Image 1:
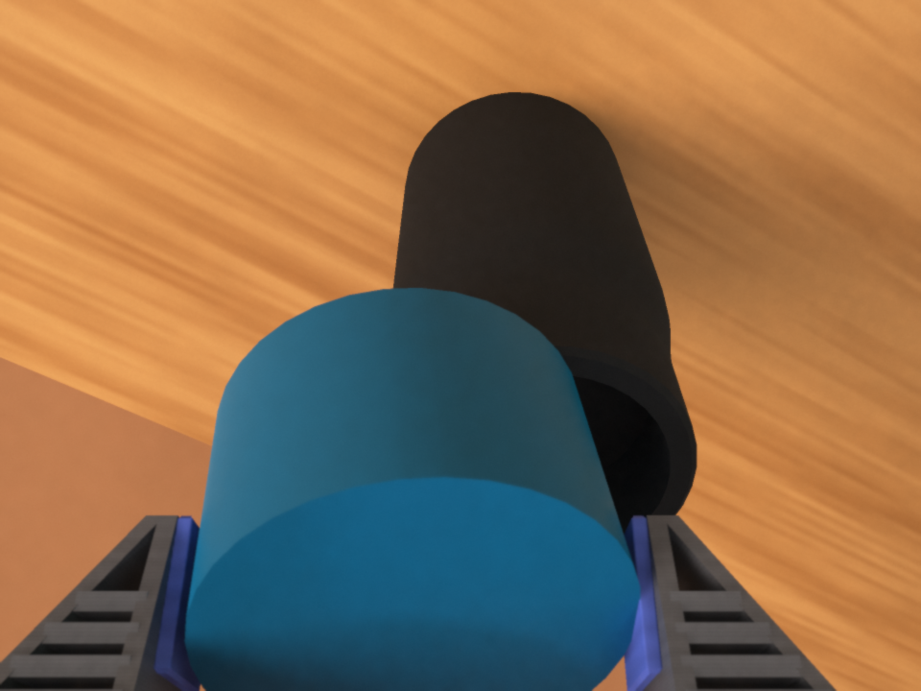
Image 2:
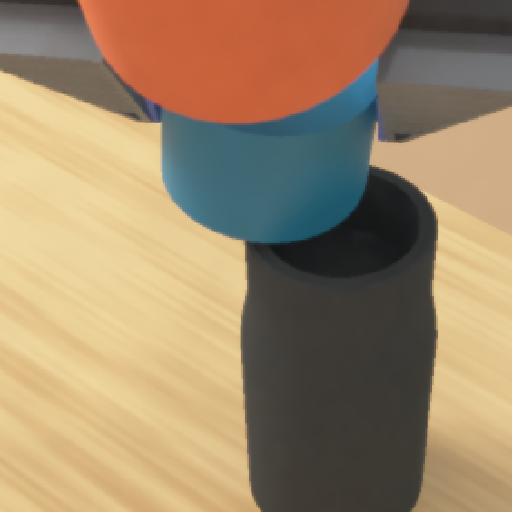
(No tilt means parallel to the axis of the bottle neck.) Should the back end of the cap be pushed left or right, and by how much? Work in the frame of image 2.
Left, 6°
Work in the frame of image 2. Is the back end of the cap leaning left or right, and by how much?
Right, 6°
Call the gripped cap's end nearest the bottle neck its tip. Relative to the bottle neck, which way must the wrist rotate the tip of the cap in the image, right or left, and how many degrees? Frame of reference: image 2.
Right, 6 degrees
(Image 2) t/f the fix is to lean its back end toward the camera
false
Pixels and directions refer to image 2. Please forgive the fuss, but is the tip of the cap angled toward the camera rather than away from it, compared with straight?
No
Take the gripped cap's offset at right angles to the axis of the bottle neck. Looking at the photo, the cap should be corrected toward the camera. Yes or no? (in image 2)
Yes
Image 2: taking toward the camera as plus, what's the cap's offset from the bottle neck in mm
-13.7 mm
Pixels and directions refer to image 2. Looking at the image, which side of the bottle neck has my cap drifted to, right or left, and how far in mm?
Left, 17.1 mm
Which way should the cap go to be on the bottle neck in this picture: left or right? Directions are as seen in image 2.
right
